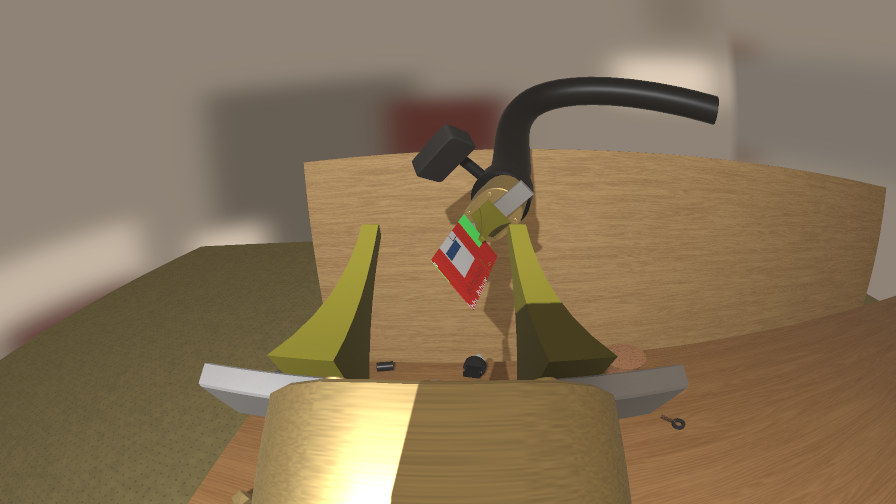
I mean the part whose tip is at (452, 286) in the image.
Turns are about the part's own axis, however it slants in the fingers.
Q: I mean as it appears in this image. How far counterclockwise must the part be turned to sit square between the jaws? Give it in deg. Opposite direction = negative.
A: 7.5

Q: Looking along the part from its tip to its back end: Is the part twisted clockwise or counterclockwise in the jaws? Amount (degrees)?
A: 7.5° clockwise

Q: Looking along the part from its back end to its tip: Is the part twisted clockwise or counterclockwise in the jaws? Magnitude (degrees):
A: 7.5° counterclockwise
